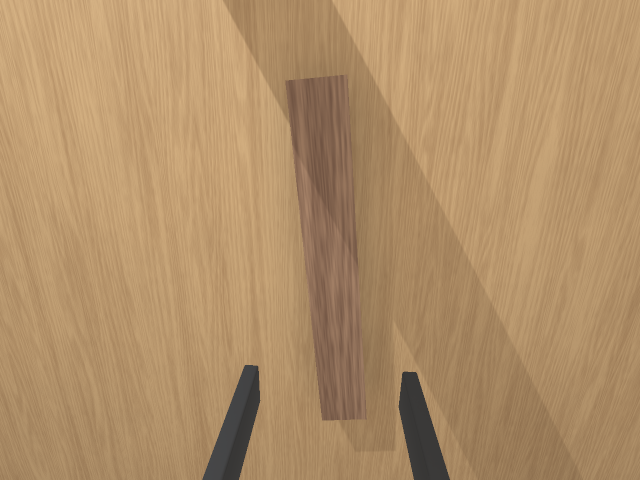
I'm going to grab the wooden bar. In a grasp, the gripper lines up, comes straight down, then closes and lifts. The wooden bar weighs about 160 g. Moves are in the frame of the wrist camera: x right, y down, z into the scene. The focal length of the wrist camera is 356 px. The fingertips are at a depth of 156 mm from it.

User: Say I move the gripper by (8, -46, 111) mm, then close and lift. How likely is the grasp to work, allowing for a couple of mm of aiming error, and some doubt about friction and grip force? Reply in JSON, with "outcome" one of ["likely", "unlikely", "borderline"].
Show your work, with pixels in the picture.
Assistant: Open fingertips: (295, 261) and (376, 264)
Their height above the table: 8 mm
Way in: clear.
The fingers overlap it by 22 mm from their tips.
Width at the pads: 37 mm
Once gripped, the pads press on it about 5° from head-on.
Weight: about 160 g
Center of mass: (332, 268), 1 mm horizontally from the middle of where it's gripped
The pads can hold that.
Answer: {"outcome": "likely"}
